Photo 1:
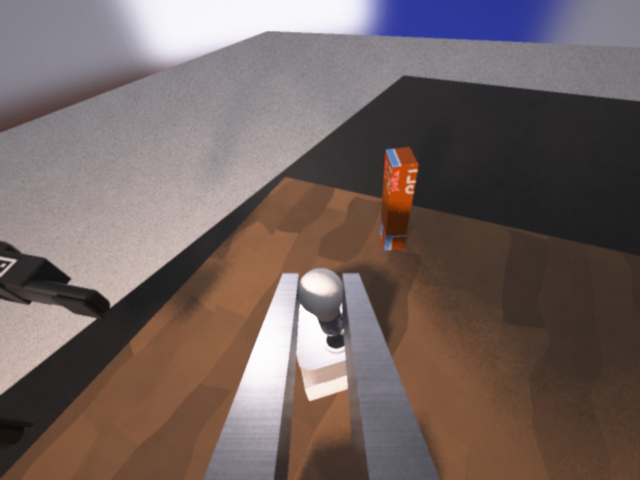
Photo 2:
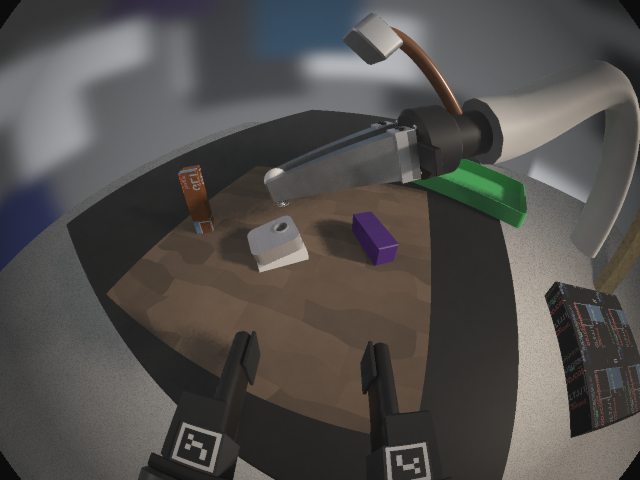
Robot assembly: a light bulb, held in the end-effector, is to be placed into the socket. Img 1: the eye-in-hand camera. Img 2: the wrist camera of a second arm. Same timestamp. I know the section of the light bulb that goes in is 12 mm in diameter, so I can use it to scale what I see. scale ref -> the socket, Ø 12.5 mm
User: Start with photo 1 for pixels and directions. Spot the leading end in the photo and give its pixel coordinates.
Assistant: [332, 326]
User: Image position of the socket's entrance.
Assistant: [336, 339]
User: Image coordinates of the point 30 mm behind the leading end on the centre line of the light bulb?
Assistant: [317, 283]
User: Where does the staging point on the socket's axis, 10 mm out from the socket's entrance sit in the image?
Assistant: [334, 327]
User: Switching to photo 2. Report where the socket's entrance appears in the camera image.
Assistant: [280, 226]
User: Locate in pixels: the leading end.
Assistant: [283, 202]
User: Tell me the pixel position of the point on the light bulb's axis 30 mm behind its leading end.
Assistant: [274, 175]
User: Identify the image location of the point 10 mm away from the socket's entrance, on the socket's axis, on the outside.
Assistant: [277, 218]
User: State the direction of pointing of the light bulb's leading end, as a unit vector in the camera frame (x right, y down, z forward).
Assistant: [0.15, 0.66, 0.74]
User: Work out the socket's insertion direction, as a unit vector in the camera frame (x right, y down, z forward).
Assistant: [0.21, 0.71, 0.68]
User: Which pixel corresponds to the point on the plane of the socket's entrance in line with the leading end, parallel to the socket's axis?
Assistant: [291, 223]
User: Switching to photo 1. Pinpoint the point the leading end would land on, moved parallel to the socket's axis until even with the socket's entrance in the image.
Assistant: [338, 355]
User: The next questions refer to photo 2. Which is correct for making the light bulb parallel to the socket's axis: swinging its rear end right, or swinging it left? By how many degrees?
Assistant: left, 2°
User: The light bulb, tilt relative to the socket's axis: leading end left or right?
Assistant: left
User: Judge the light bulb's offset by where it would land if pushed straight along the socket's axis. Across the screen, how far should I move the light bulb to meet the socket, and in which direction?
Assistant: 10.4 mm to the left
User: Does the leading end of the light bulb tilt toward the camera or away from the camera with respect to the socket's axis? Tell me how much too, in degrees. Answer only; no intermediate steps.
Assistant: away, 5°
